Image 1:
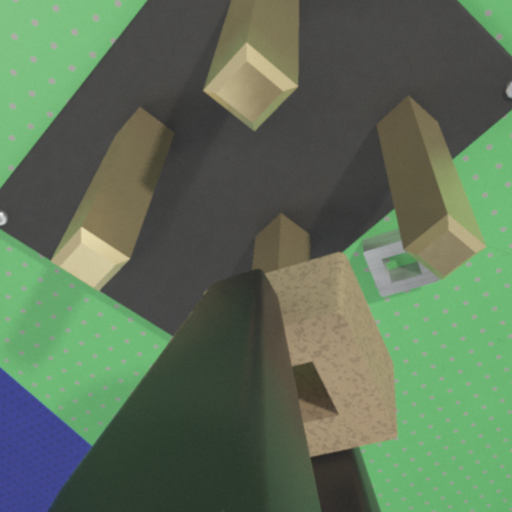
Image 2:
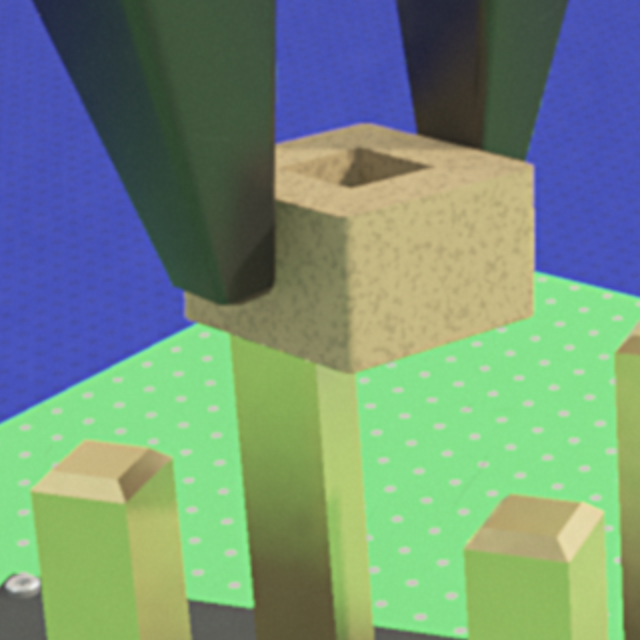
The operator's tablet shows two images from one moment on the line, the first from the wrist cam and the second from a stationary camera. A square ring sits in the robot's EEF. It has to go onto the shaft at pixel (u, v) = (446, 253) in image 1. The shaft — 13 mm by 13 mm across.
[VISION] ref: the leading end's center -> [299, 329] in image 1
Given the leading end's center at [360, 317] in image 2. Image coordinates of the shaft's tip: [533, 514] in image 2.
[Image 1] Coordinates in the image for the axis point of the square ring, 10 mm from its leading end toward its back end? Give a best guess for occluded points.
[295, 362]
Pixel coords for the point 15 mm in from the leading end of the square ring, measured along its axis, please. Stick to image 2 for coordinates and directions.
[357, 200]
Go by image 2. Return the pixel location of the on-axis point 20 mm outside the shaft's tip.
[526, 359]
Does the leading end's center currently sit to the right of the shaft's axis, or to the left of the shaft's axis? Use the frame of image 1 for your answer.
Left
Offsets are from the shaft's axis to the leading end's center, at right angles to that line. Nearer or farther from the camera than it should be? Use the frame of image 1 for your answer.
farther
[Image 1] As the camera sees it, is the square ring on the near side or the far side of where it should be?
the far side
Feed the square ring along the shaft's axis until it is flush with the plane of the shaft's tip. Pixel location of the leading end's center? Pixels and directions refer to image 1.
[299, 285]
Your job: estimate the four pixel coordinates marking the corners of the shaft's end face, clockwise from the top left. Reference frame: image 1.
[417, 254], [448, 230], [475, 252], [444, 276]
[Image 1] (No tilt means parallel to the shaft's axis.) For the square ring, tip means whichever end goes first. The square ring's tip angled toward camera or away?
away
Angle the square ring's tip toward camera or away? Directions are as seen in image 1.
toward
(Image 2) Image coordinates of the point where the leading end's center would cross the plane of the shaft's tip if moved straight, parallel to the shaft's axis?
[367, 423]
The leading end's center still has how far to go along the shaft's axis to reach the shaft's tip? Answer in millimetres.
15 mm
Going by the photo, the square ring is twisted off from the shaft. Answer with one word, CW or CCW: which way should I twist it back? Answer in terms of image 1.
CCW
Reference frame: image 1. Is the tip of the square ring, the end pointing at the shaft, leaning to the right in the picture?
Yes
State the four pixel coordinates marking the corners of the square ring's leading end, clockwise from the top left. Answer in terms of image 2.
[180, 318], [369, 264], [539, 316], [349, 376]
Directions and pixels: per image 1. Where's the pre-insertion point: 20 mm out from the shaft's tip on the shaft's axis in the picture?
[465, 316]
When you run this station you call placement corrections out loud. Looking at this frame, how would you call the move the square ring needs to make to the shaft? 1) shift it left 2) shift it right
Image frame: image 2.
2
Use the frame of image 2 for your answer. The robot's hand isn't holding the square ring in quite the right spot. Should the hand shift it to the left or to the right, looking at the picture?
It should shift it to the right.
